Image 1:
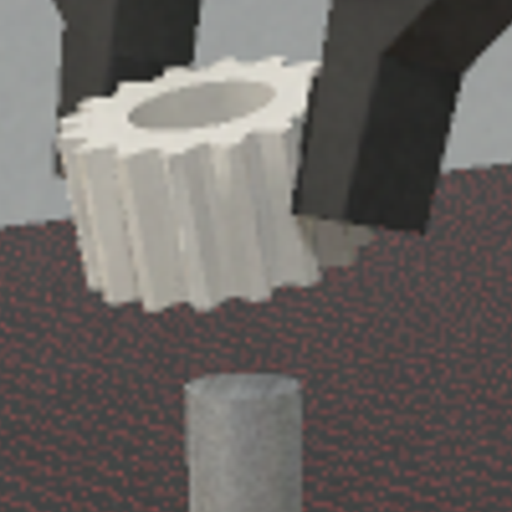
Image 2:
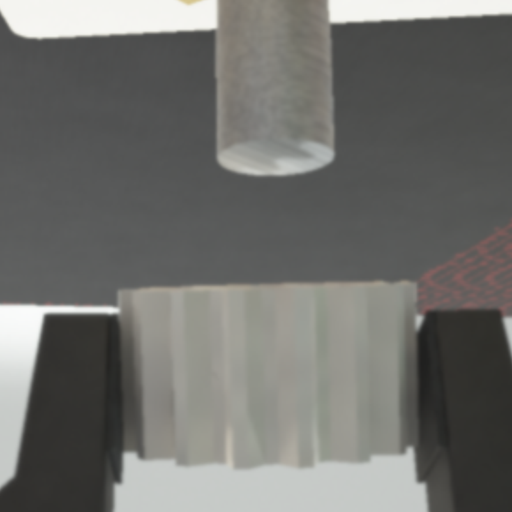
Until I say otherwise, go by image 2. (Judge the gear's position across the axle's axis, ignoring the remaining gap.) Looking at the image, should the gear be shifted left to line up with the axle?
No
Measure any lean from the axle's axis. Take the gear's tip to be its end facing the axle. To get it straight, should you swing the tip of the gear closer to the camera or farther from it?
farther
